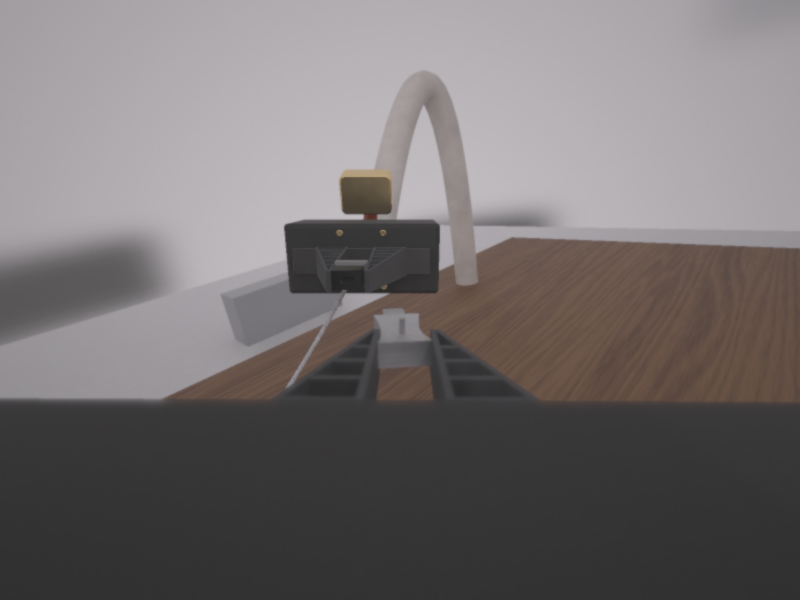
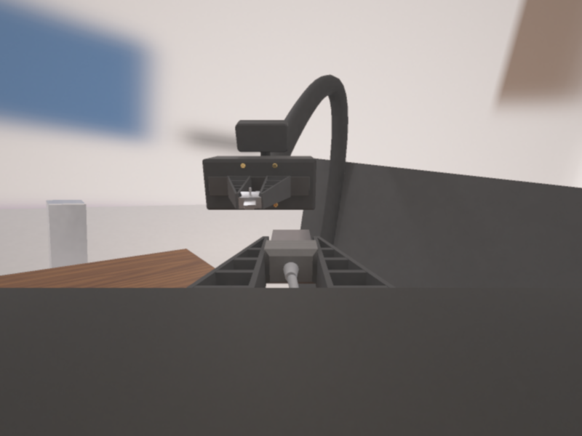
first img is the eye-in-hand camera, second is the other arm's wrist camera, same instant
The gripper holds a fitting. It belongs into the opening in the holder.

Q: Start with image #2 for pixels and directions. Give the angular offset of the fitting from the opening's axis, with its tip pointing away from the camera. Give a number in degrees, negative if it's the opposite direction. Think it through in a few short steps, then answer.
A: Tip at [249, 207]
30 mm back along its center line: [250, 199]
If it were straight, that would be at [255, 198]
The difference has a component of 2.0 px away from the camera
At about 1.19 px/mm, that's 2.0 / 1.19 = 1.7 mm
Its tail end leans asin(1.7 / 30) = 3° that way, so its tip points towards the camera
So: -3
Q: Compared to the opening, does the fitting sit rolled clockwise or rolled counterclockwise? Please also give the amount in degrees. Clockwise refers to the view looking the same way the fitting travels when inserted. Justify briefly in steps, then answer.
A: Across its tip, its midline runs from [243, 207] to [255, 207]
Matched to the opening, that would run from [243, 207] to [255, 207]
So it's rolled about 0°
So: 0°
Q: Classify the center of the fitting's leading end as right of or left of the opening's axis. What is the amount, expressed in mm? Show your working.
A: Tip at [249, 207], opening at [290, 241]
Gap along the axis ≈ 63.1 mm
Pushed straight in, it lands at [229, 239]
Its miss has a component of 59.0 px left
Scale that way ≈ 2.1 px/mm
Offset = 59.0 / 2.1 = 28.1 mm
So: left, 28.1 mm
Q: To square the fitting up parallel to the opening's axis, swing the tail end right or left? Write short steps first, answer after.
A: Tip at [249, 207]
30 mm back along its center line: [250, 199]
If it were straight, that would be at [255, 198]
The difference has a component of 4.3 px left
At about 1.24 px/mm, that's 4.3 / 1.24 = 3.5 mm
Its tail end leans asin(3.5 / 30) = 7° that way, so its tip points right
So: right
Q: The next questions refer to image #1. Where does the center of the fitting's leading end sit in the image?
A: [392, 312]
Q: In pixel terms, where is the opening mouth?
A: [346, 280]
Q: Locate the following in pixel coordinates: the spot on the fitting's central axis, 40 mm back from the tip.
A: [405, 354]
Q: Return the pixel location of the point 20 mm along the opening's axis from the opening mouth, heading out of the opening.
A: [340, 288]
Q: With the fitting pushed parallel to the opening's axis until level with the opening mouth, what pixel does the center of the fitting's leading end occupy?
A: [396, 278]
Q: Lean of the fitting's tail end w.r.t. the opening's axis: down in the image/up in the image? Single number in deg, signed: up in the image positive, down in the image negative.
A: -1
